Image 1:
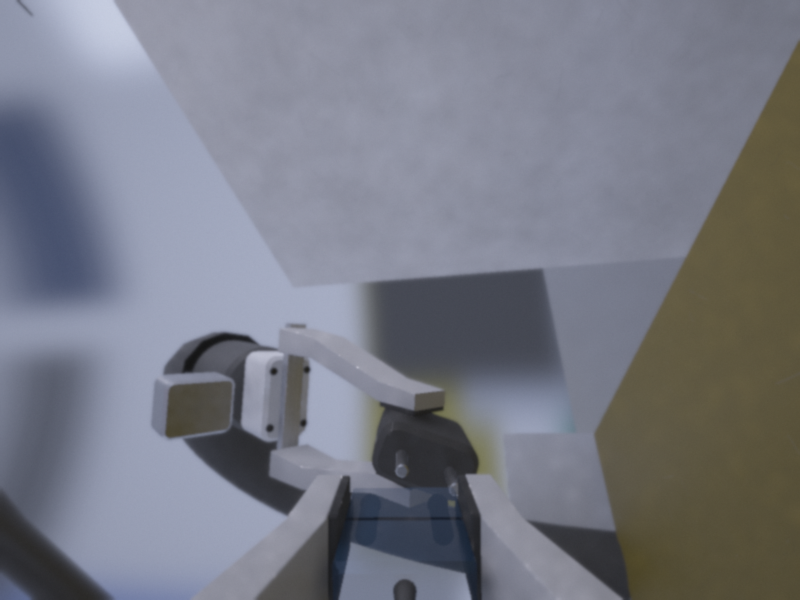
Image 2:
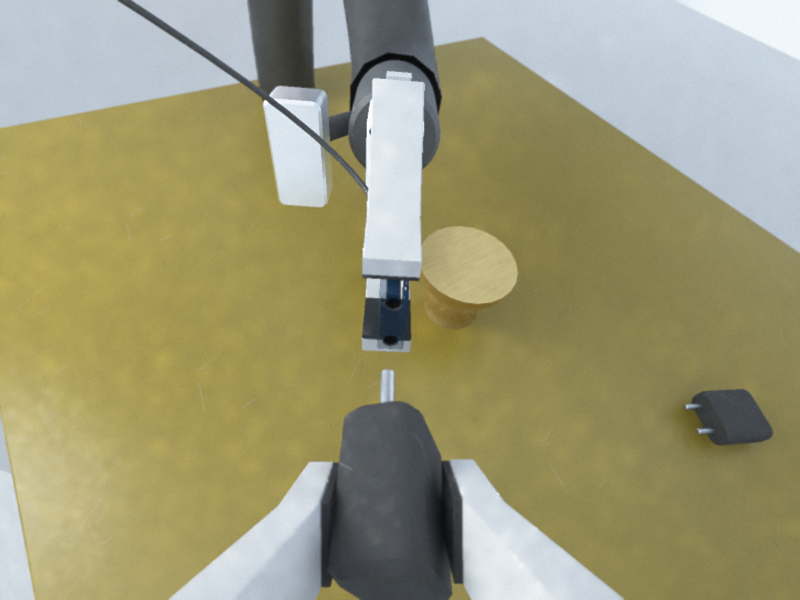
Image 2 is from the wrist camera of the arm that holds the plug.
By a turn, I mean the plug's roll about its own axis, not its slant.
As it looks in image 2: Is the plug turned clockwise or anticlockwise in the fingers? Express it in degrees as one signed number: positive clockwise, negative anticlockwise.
-16.1

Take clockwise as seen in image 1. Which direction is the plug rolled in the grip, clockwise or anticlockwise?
Clockwise
